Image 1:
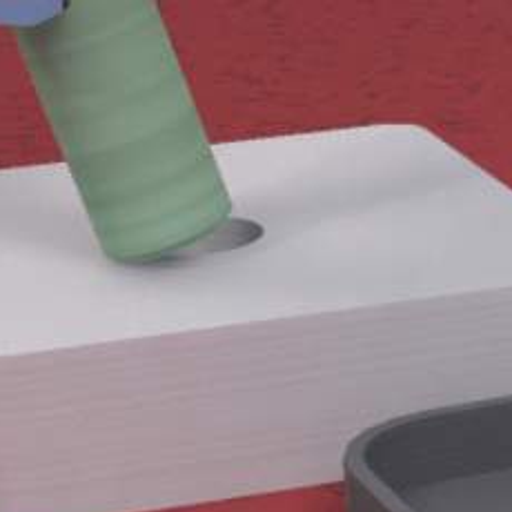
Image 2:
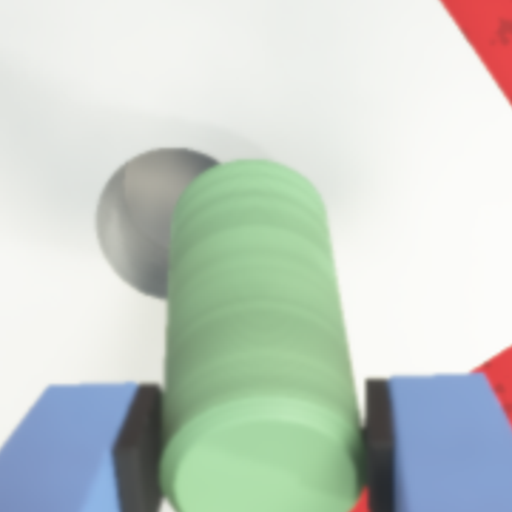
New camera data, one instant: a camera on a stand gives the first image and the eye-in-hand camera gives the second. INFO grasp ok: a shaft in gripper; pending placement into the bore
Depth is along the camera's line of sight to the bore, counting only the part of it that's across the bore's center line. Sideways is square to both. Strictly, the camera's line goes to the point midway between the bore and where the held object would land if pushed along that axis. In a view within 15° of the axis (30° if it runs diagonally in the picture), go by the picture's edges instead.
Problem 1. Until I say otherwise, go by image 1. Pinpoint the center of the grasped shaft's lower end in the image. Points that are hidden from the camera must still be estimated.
(171, 238)

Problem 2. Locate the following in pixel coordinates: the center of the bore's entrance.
(193, 235)

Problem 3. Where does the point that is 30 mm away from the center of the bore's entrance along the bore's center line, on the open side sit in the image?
(176, 37)

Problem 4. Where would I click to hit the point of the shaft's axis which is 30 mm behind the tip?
(95, 45)

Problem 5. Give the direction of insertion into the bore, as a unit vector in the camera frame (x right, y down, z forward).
[0.04, 0.91, 0.41]

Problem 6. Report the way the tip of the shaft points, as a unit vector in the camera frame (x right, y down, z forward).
[0.32, 0.86, 0.40]

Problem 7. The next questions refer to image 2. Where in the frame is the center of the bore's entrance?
(174, 225)

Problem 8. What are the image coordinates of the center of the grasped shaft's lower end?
(249, 221)

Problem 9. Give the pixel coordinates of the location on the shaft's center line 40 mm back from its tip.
(261, 429)

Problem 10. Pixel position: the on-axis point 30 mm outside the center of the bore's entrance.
(136, 304)

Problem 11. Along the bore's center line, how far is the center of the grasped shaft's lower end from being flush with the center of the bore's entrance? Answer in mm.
2.6 mm

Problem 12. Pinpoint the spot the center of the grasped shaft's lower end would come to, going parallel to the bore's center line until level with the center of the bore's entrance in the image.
(250, 216)

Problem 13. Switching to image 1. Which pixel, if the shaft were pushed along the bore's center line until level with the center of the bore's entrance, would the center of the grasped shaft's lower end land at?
(173, 255)

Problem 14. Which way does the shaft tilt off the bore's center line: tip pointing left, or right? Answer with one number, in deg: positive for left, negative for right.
-16

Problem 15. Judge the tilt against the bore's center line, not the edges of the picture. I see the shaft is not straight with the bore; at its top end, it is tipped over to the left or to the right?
It is tipped to the left.

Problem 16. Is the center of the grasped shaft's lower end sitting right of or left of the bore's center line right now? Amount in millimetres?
Left, 3.2 mm

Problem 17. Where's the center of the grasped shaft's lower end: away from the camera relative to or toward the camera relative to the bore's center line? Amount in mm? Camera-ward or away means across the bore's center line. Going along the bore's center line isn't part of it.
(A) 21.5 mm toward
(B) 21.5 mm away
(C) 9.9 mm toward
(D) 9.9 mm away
C

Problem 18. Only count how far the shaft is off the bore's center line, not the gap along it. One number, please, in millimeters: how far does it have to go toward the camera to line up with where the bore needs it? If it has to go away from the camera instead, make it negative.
-9.9 mm

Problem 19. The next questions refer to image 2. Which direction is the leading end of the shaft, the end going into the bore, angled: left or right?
left
